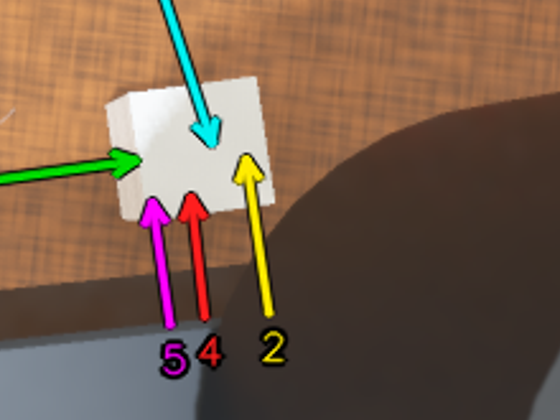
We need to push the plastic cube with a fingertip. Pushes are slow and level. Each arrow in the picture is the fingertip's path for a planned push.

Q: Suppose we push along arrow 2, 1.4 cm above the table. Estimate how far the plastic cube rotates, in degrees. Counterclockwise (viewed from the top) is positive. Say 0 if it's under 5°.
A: 32
